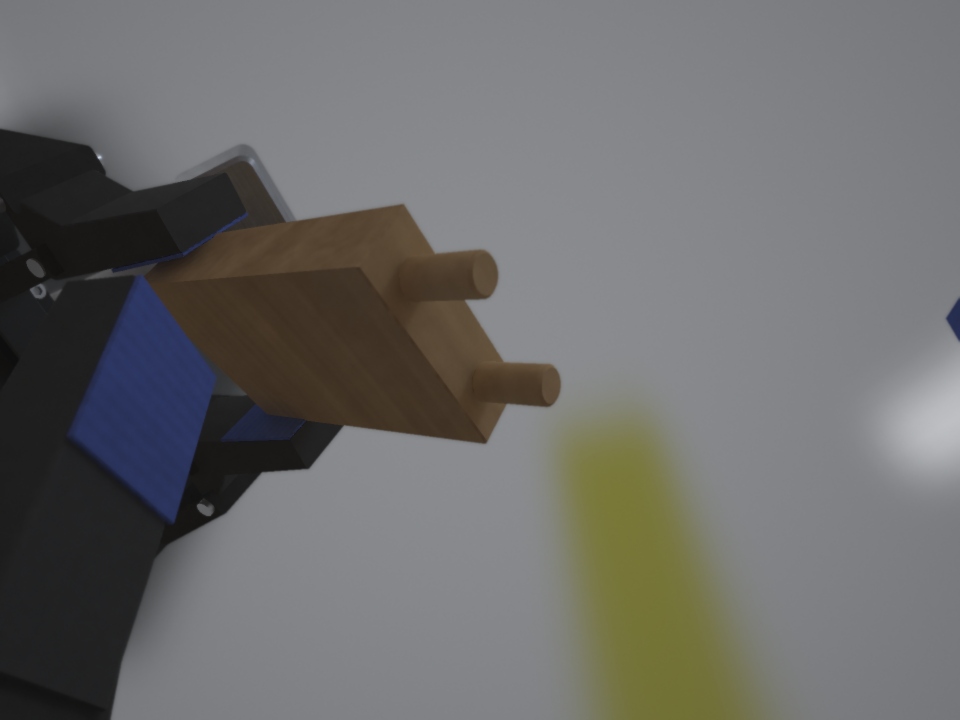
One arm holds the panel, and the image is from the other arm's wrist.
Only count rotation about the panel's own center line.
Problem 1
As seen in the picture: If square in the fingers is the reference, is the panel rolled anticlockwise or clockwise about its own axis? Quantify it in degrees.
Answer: Anticlockwise, 14°
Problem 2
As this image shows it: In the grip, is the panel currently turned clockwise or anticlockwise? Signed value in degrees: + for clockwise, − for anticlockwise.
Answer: -14
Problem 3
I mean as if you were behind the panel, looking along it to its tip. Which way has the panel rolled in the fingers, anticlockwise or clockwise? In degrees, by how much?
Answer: Clockwise, 14°
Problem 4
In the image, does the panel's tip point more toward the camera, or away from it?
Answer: Toward
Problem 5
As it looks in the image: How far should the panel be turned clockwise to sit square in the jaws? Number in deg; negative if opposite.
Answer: 14
